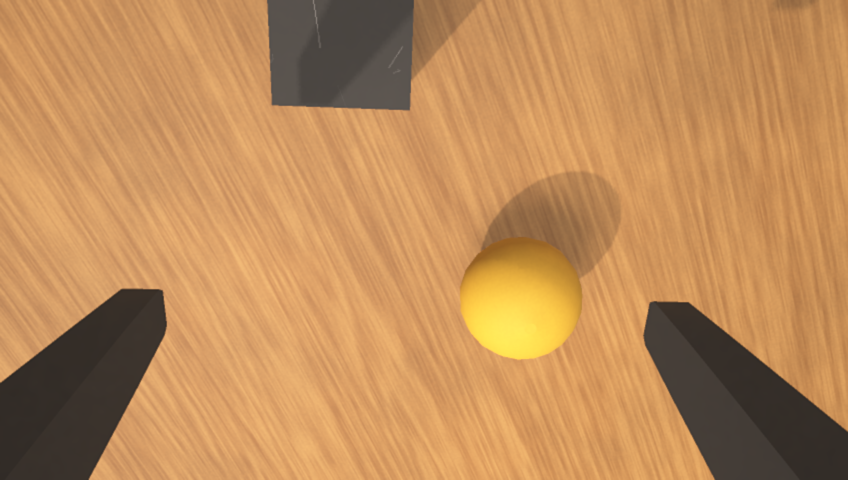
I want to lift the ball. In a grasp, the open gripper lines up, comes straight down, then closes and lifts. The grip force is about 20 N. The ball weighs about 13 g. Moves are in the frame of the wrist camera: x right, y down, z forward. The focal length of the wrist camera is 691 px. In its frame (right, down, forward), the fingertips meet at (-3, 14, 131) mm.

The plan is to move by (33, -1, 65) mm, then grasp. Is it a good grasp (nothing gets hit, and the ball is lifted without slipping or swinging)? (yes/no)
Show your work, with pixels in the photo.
Open fingertips: (370, 281) and (688, 289)
Their height above the table: 17 mm
Way in: clear.
The fingers overlap it by 17 mm from their tips.
Width at the pads: 34 mm
Once gripped, the pads press on it head-on.
Weight: about 13 g
Center of mass: (520, 297), 4 mm horizontally from the middle of where it's gripped
The pads can hold that.
Answer: yes

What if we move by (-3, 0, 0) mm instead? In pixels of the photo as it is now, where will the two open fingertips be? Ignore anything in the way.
(148, 307) and (630, 319)

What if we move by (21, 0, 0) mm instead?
(275, 307) and (753, 319)
